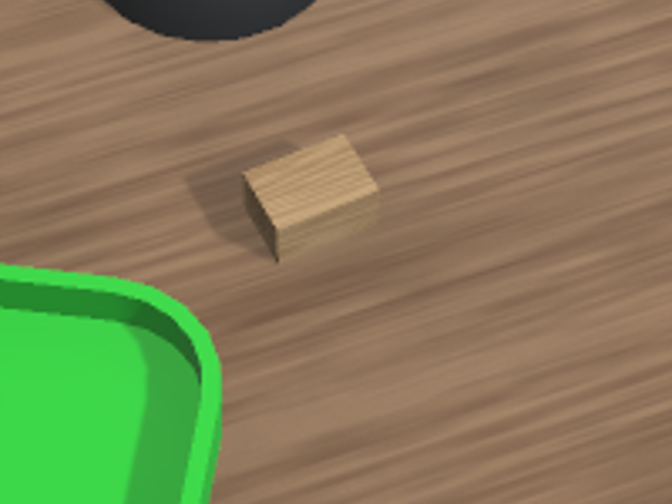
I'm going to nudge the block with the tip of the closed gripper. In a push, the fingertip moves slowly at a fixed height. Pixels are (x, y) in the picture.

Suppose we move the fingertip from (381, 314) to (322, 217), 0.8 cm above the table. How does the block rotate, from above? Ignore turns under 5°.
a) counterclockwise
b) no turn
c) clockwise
b
